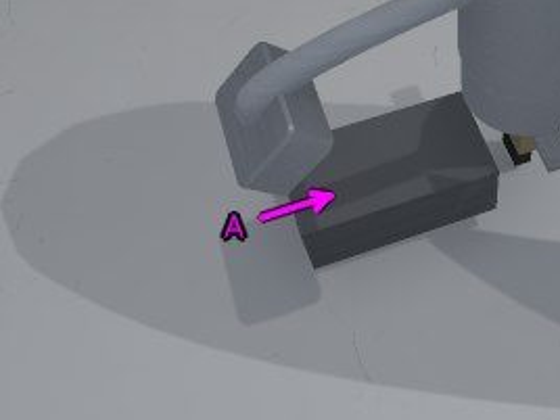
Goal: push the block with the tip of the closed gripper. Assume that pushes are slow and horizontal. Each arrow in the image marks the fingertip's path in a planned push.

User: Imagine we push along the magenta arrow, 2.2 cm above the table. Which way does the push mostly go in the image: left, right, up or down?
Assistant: right

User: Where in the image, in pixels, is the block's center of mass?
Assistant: [388, 178]

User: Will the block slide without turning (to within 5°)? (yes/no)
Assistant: yes
